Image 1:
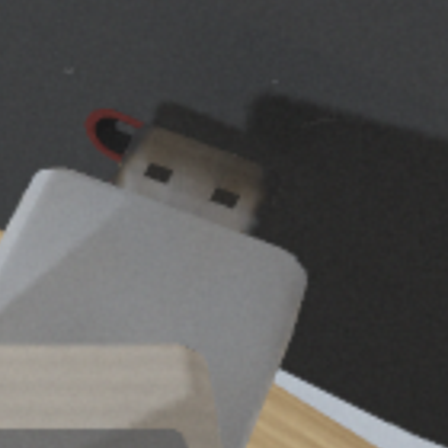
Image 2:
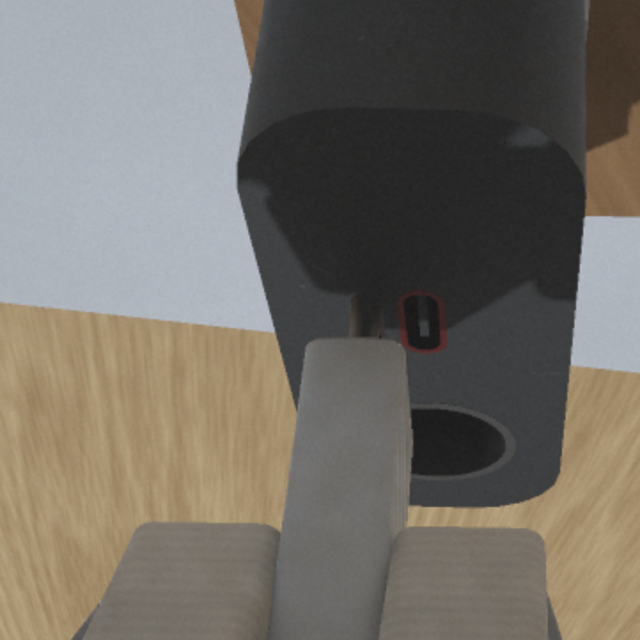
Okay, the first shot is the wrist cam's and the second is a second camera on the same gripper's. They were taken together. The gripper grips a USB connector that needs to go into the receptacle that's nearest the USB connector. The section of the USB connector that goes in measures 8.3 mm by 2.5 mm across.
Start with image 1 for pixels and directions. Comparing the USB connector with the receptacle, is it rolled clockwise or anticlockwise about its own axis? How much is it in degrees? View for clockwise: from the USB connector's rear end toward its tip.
0.0°
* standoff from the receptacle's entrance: 2.1 mm

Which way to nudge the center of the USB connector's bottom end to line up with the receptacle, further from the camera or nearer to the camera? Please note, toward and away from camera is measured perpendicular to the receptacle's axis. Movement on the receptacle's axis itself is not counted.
further
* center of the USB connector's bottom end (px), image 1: [208, 157]
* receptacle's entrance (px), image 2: [422, 323]
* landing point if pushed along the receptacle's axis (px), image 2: [371, 301]
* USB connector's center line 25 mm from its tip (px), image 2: [341, 597]
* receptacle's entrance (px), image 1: [164, 157]
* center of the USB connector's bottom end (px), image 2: [369, 323]

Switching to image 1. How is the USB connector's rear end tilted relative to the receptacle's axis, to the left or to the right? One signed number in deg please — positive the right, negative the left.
6.5

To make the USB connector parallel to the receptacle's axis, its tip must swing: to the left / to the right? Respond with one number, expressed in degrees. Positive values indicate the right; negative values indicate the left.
6.5
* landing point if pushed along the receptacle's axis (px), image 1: [224, 132]
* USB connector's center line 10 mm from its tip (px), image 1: [145, 291]
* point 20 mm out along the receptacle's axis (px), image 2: [407, 540]
